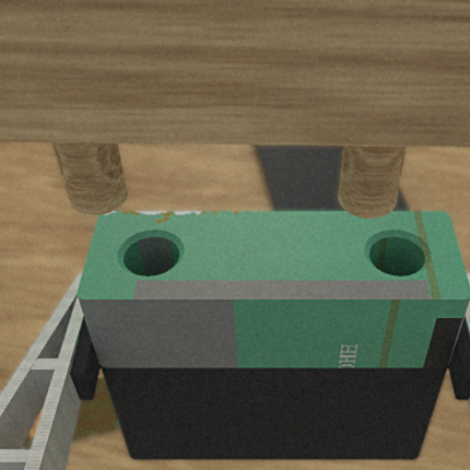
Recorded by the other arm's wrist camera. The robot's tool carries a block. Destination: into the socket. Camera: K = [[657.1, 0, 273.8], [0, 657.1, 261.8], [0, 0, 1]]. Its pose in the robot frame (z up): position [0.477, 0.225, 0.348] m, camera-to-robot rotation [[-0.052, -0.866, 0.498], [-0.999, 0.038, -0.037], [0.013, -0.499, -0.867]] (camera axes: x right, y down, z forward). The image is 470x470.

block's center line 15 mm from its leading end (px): (227,111)
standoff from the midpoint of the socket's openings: 10.7 mm
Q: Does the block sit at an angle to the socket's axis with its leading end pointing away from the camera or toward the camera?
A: away
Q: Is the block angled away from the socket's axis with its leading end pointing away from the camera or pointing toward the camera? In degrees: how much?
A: 2 degrees away
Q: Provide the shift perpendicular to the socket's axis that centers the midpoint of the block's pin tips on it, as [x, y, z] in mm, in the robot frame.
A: [-0.1, -5.9, 0.0]
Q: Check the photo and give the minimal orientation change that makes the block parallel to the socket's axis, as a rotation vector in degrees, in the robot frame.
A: [0, 2, 0]
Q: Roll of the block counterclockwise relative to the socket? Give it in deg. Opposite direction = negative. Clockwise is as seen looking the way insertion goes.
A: -1
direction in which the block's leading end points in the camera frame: [0.00, 0.68, 0.74]
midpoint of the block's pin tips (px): (232,200)
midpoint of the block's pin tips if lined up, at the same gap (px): (274,199)
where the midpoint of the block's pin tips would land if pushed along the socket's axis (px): (235,253)
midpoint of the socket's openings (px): (274,252)
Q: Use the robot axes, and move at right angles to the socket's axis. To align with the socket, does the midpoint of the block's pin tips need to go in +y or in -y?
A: -y
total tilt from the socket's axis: 2 degrees
